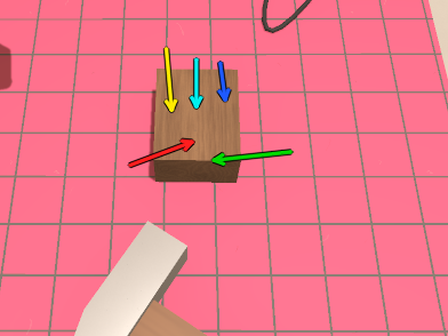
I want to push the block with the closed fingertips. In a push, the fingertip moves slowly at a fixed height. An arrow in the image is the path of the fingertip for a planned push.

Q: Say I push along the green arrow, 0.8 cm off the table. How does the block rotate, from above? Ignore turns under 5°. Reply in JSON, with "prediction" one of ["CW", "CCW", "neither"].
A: {"prediction": "CW"}
